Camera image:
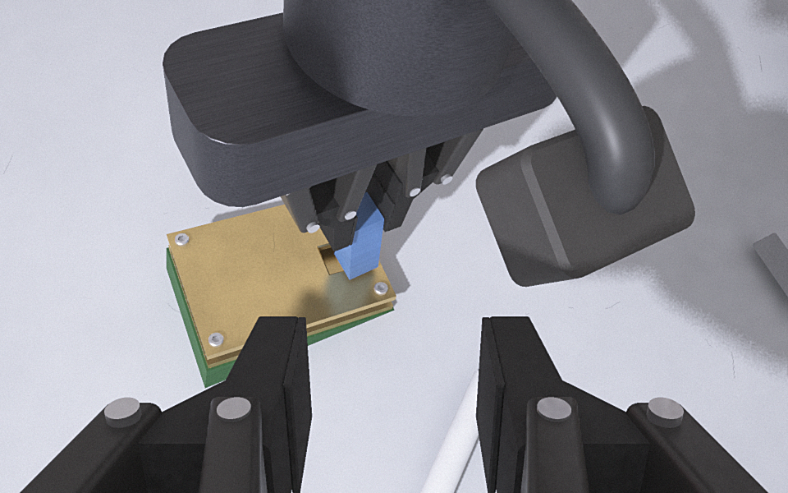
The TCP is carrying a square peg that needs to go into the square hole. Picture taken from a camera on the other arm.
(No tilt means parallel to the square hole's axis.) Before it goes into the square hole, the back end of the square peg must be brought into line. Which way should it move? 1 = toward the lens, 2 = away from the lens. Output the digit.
2

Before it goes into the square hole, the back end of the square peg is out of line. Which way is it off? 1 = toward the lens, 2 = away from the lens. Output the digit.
1

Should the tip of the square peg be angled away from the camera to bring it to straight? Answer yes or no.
no

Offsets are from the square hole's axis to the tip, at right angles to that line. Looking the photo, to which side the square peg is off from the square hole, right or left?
Right

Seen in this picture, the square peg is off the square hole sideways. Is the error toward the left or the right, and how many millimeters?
Toward the right, 8.1 mm

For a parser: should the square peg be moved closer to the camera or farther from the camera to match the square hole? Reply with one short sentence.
It should be moved farther from the camera.

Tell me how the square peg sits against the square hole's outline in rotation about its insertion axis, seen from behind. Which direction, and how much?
Counterclockwise, 5 degrees

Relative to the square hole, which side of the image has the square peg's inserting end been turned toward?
Right
